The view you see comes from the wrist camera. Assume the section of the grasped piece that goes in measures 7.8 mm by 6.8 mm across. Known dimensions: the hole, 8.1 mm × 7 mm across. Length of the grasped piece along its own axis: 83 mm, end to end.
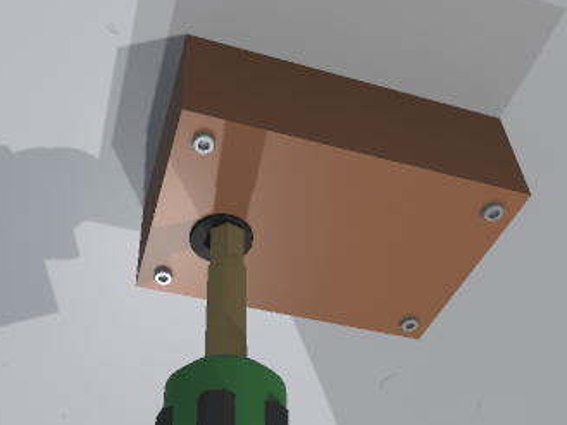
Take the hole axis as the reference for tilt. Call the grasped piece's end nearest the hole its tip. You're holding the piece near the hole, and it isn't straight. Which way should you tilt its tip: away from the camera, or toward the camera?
away
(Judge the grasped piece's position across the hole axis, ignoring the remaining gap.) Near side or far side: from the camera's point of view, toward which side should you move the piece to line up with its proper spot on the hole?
Far side
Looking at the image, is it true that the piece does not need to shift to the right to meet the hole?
Yes
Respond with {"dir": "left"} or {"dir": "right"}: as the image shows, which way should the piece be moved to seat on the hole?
{"dir": "left"}
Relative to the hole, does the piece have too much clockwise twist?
No.
